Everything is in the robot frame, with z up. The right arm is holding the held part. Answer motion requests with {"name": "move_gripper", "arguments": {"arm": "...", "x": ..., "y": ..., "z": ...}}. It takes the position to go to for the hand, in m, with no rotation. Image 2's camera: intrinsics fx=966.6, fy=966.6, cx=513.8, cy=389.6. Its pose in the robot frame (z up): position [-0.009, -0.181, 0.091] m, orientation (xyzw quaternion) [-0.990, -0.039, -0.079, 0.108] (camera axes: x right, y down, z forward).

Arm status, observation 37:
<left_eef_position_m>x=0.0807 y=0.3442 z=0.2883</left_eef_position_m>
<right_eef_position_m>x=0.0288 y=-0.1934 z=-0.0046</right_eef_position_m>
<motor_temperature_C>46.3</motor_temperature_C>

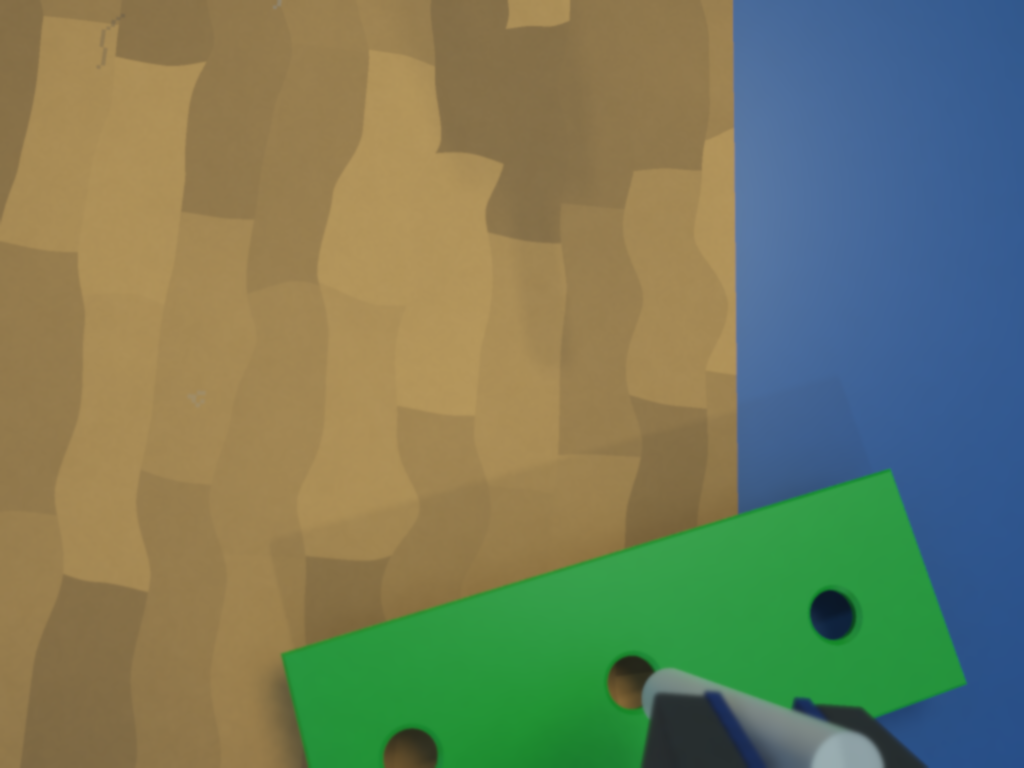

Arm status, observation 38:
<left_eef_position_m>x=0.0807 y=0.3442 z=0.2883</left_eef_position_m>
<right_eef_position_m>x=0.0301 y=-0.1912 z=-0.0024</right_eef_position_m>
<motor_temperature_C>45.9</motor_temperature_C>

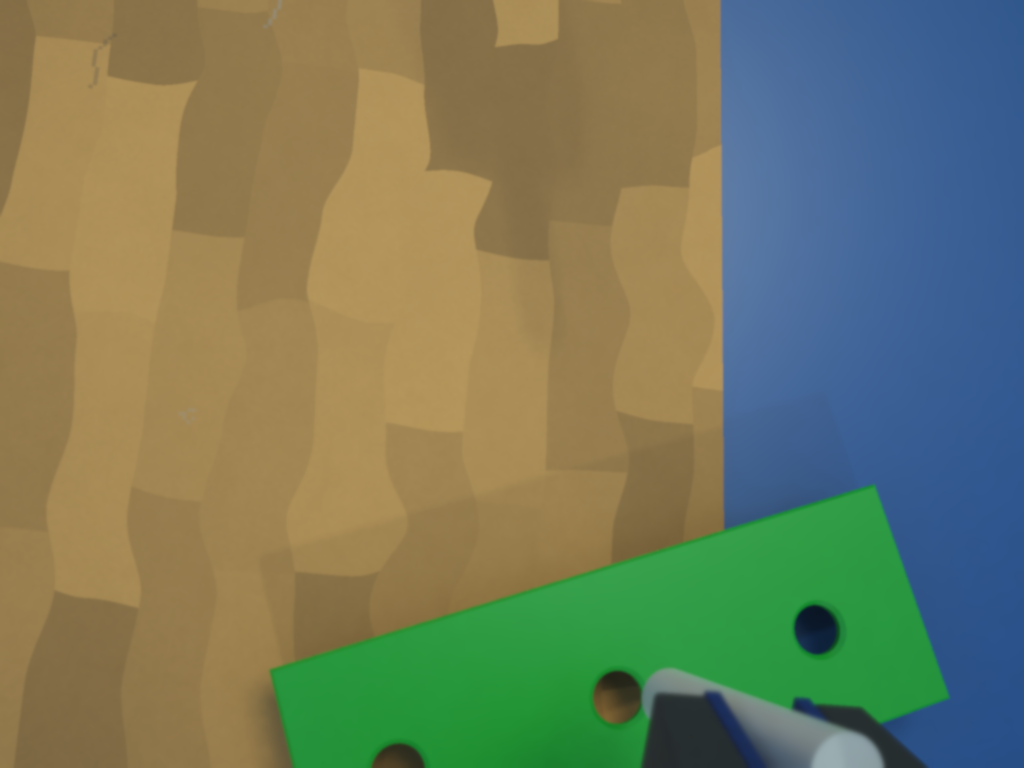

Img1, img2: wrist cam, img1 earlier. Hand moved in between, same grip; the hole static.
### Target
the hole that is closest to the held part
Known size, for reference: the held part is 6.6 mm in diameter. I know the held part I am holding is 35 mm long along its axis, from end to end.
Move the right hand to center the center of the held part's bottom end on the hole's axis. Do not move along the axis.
{"name": "move_gripper", "arguments": {"arm": "right", "x": 0.0299, "y": -0.1931, "z": -0.0024}}

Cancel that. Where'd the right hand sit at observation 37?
x=0.0288 y=-0.1934 z=-0.0046
